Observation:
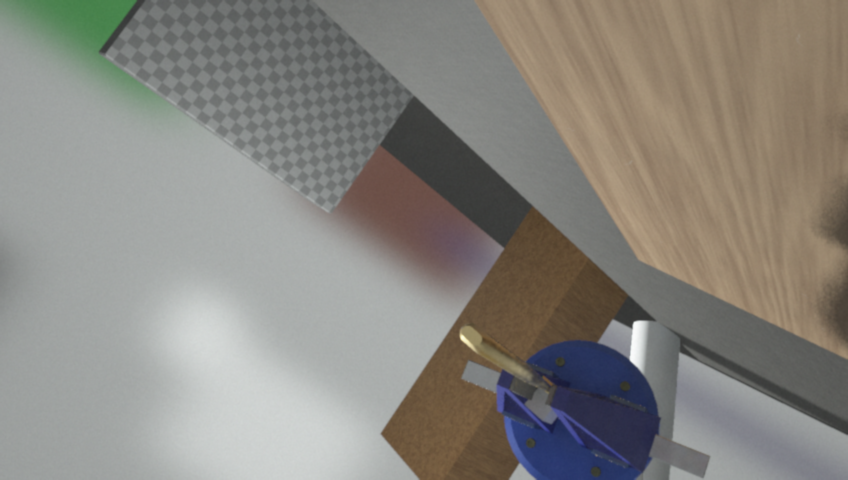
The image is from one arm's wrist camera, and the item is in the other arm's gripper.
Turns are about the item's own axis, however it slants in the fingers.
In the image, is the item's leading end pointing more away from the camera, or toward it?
toward

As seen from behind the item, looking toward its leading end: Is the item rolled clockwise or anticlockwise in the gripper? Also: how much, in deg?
19.4° anticlockwise
